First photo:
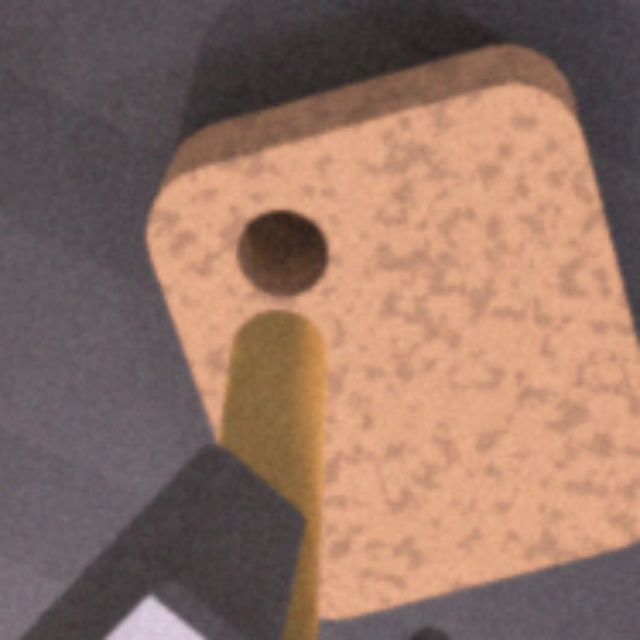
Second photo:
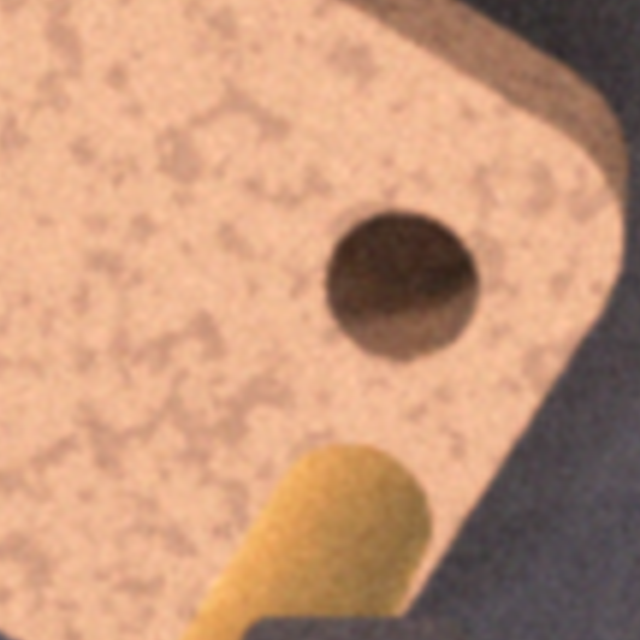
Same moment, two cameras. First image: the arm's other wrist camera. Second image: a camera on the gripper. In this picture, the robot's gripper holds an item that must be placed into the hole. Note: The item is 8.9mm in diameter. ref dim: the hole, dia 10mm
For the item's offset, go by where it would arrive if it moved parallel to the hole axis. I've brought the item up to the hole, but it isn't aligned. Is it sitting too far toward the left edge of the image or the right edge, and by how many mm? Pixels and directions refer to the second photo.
The right edge, 0.9 mm
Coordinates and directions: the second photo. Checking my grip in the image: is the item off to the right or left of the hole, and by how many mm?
Right, 0.9 mm
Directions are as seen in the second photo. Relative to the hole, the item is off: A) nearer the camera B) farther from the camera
B
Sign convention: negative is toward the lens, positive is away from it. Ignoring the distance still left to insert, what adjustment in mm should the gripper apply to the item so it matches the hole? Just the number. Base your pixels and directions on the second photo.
-3.0
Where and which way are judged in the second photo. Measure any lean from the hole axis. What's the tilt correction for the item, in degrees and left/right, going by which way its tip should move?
4.6° left
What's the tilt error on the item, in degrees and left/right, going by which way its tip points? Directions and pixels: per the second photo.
4.6° right
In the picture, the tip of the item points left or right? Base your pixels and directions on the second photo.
right
